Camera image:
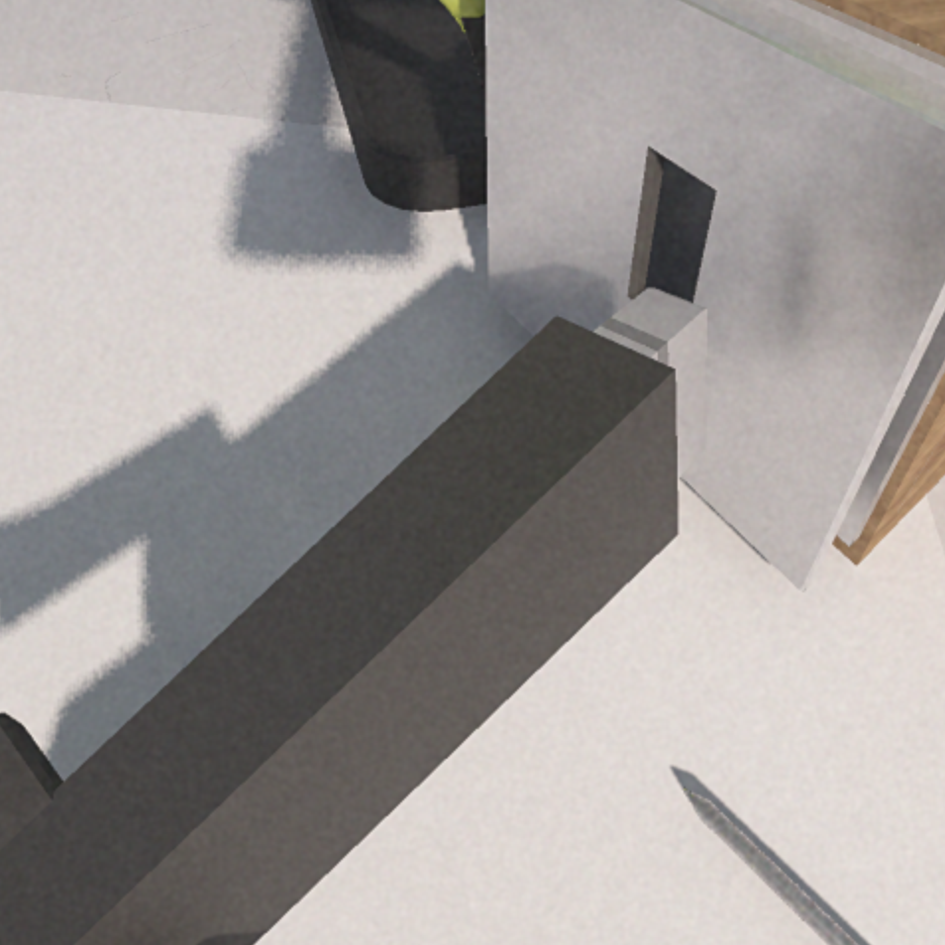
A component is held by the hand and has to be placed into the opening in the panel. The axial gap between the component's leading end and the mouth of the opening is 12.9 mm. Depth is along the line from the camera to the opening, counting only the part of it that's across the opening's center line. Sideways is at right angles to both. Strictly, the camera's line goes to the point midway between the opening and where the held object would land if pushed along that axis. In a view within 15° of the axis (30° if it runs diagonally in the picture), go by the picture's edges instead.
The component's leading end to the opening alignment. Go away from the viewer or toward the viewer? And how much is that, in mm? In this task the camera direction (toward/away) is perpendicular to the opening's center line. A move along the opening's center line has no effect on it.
away, 7.1 mm
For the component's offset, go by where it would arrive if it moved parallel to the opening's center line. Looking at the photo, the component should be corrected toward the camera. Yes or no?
No
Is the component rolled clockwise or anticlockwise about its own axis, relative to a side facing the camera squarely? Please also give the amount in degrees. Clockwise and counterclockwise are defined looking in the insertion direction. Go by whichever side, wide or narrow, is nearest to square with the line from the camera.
anticlockwise, 34 degrees
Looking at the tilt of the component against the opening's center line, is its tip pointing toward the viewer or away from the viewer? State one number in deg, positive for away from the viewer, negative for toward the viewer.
6
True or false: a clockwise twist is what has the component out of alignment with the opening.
False
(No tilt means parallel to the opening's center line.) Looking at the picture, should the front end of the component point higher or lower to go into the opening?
lower
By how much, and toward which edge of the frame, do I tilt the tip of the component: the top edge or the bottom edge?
8° toward the bottom edge
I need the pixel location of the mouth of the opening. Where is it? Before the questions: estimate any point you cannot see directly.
(667, 249)
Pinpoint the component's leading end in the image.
(681, 368)
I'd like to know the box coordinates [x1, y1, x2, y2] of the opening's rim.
[631, 154, 710, 335]
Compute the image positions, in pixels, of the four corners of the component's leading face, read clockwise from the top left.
(654, 288), (707, 308), (706, 442), (659, 419)
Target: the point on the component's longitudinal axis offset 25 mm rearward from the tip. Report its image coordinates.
(548, 495)
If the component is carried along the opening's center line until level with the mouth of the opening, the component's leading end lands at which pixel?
(746, 326)
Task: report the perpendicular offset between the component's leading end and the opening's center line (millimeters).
16.7 mm
